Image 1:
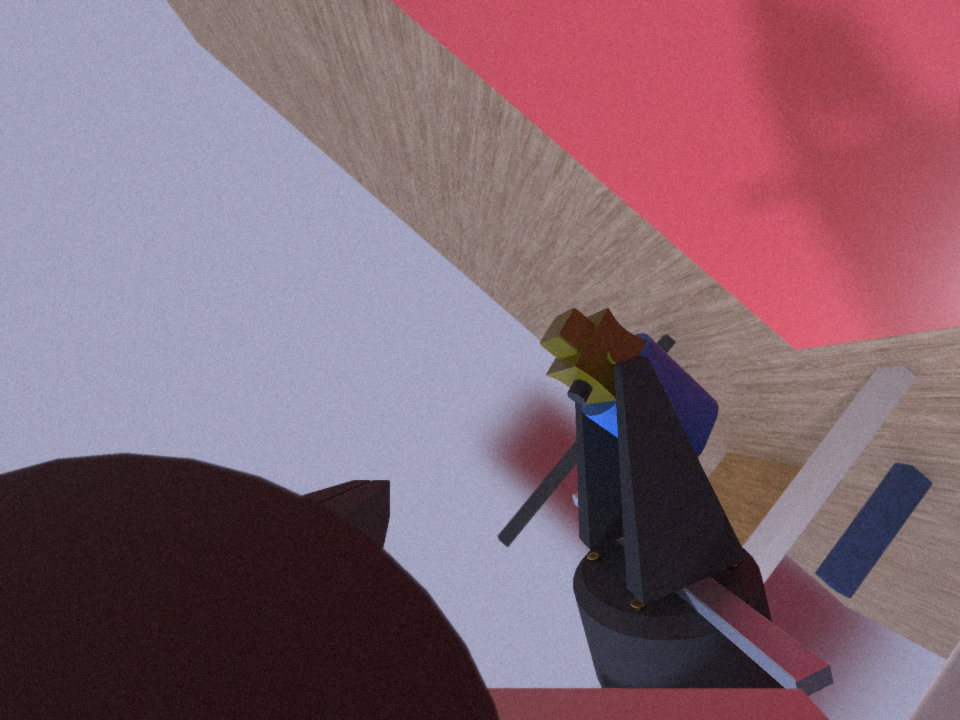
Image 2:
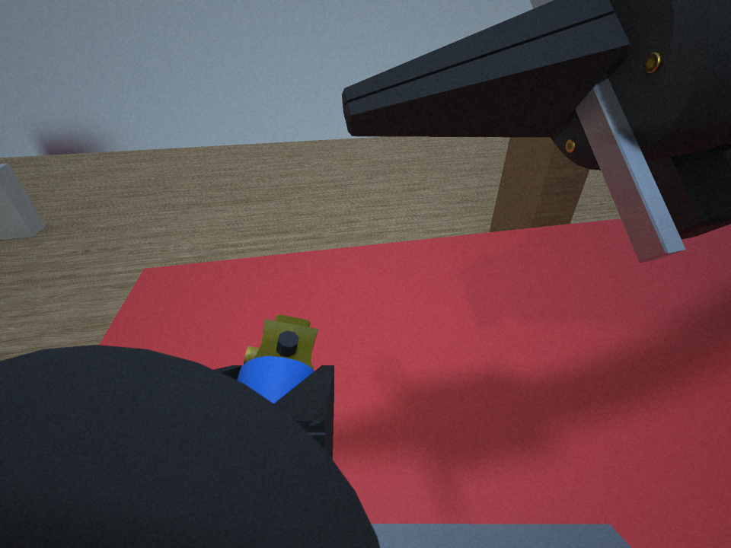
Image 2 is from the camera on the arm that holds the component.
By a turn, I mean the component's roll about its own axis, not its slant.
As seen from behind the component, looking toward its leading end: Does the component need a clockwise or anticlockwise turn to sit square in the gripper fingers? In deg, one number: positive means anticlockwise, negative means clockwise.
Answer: +16
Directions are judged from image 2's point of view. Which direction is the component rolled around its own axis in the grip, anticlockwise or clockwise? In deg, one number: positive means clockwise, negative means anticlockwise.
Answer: +16
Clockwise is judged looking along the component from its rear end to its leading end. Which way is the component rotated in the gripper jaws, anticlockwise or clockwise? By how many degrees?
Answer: Clockwise, 16°
